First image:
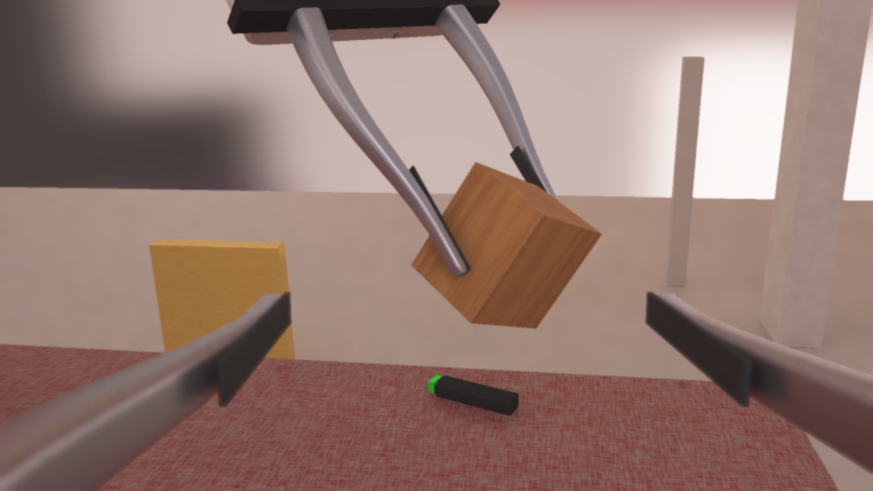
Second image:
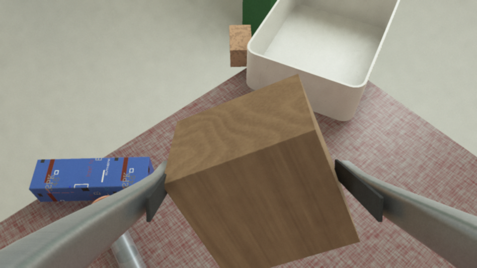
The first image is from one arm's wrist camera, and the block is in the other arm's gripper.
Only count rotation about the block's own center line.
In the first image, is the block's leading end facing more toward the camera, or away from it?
toward

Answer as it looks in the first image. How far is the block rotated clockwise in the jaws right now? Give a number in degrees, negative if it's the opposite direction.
+24
